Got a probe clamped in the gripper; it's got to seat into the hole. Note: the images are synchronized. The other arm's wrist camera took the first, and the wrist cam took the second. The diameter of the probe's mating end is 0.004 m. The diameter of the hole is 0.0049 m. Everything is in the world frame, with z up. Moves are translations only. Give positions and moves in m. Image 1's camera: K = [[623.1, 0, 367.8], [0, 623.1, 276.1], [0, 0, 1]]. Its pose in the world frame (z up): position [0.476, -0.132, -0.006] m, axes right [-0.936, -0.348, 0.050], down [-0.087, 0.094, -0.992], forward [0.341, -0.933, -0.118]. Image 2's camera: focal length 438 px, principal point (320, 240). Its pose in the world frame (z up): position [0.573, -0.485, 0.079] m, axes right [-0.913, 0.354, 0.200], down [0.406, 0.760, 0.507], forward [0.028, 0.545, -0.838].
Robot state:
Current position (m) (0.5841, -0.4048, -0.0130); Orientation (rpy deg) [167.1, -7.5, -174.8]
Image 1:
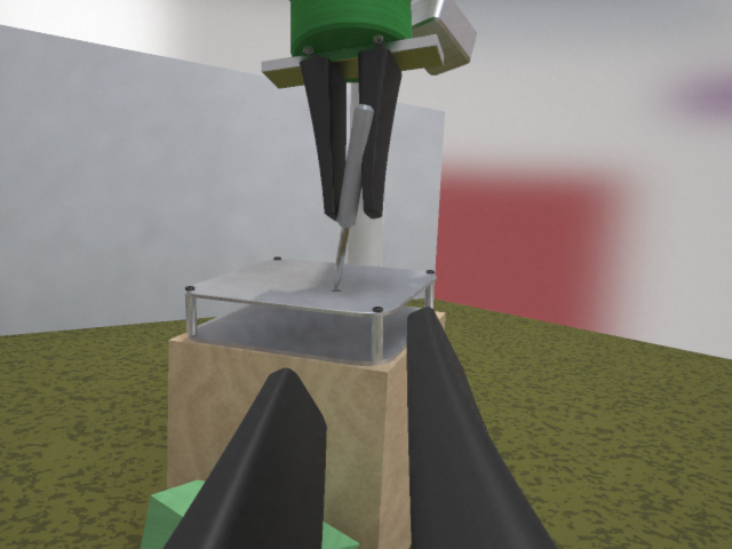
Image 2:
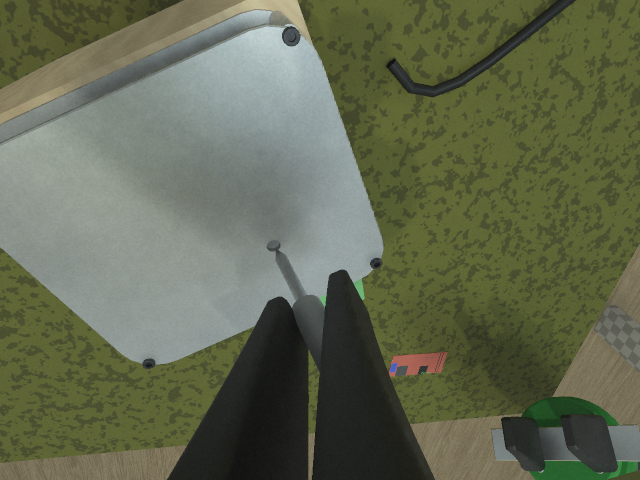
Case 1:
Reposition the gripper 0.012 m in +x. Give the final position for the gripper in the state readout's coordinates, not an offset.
(0.5961, -0.4048, -0.0130)
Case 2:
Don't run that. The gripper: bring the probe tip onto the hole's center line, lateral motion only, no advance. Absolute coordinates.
(0.5843, -0.4067, -0.0128)
